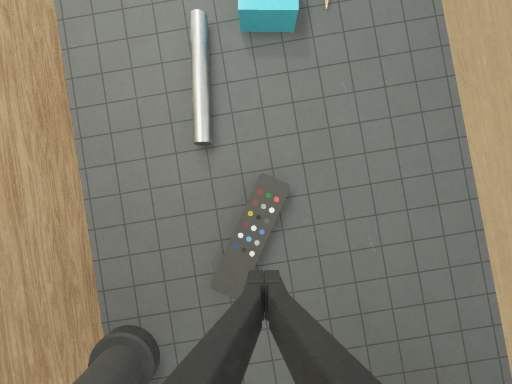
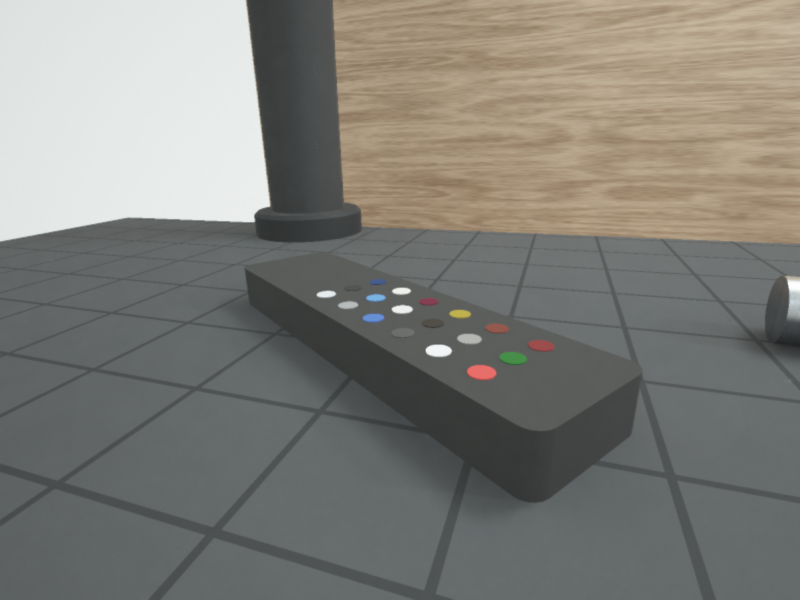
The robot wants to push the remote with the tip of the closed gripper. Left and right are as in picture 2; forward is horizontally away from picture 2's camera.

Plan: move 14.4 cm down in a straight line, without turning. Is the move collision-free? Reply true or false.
true
